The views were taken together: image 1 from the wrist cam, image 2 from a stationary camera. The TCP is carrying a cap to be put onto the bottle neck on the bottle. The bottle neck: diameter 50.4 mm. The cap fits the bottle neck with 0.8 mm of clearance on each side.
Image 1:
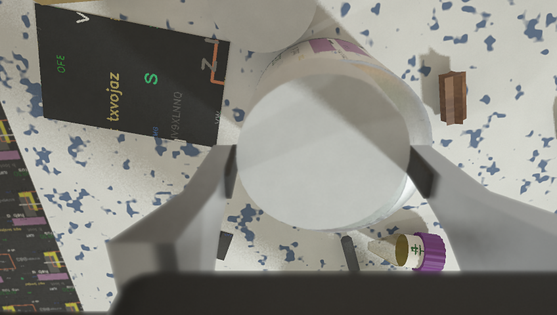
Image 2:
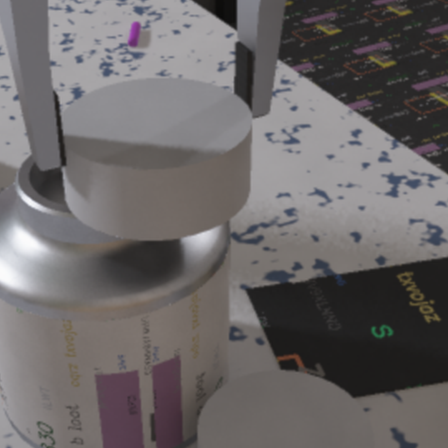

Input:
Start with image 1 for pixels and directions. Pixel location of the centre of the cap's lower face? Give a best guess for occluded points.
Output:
(316, 132)

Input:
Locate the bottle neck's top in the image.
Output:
(345, 179)

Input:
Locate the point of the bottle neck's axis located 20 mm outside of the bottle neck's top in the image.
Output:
(355, 206)

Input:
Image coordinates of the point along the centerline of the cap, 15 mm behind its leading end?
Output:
(320, 149)

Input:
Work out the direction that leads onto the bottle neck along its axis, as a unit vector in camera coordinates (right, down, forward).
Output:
[0.00, -0.43, 0.90]

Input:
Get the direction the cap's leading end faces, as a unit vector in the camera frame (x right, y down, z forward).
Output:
[0.01, -0.44, 0.90]

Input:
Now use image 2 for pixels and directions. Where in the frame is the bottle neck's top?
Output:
(94, 170)

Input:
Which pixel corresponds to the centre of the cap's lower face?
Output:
(157, 188)

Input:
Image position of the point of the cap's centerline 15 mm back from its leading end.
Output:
(155, 143)

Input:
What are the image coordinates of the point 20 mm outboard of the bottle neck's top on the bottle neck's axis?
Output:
(88, 113)

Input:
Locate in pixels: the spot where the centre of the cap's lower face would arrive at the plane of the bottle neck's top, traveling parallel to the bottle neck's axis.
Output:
(157, 193)

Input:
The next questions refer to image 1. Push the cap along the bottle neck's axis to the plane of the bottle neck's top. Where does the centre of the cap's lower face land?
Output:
(316, 130)

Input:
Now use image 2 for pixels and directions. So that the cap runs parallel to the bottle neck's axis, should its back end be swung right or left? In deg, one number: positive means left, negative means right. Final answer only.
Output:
+0.2

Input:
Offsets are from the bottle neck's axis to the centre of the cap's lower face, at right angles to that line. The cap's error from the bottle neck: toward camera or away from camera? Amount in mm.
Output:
Toward camera, 15.9 mm.

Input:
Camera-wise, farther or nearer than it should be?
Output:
Nearer

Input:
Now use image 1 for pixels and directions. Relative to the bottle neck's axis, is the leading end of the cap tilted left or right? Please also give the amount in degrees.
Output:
0.8 deg right
